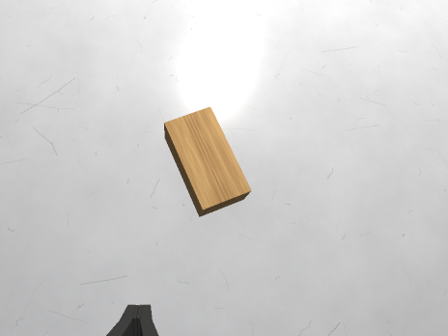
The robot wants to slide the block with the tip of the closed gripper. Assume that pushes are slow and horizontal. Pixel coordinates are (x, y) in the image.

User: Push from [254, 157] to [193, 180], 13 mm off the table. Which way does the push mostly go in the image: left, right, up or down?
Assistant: left

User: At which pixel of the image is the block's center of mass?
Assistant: [204, 162]

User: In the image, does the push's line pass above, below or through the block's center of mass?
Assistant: Below it

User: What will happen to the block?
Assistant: It slides, and turns clockwise by about 55° (seen from above).
